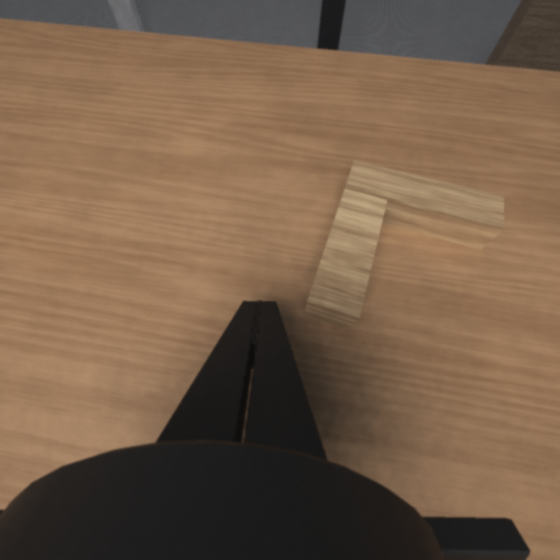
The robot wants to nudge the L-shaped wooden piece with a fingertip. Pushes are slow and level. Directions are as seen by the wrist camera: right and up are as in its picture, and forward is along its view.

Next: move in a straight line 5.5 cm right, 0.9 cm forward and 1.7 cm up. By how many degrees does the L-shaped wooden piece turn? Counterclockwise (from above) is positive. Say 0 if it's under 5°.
24

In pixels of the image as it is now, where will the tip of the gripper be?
(365, 276)

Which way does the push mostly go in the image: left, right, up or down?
right
